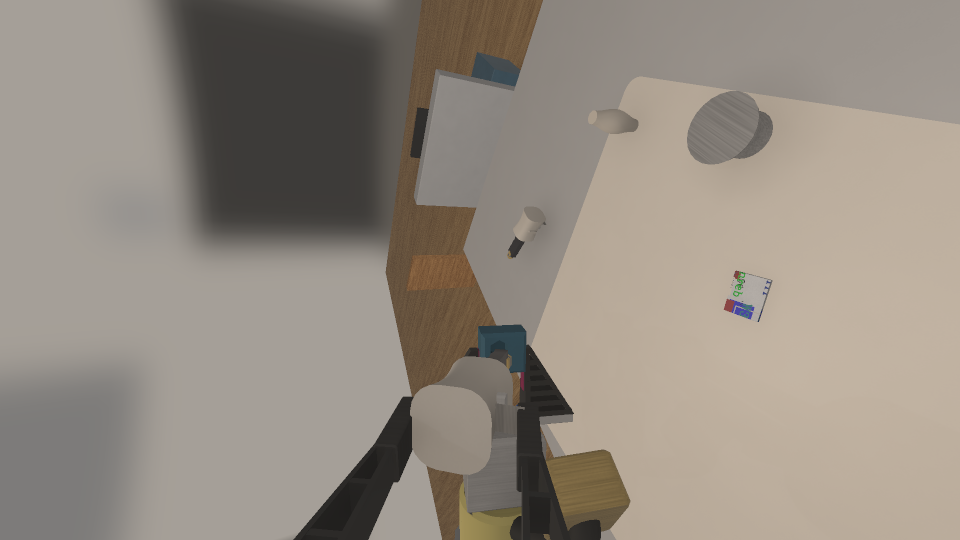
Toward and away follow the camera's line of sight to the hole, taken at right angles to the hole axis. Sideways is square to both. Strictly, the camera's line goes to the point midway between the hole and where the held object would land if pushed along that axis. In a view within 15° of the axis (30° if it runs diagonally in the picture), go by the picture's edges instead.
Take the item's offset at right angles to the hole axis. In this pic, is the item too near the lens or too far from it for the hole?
Too far
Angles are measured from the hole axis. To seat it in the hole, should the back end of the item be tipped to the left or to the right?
right
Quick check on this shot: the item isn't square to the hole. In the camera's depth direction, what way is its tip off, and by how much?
Away from the camera, 18°
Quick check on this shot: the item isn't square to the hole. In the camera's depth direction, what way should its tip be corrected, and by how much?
Toward the camera, 18°
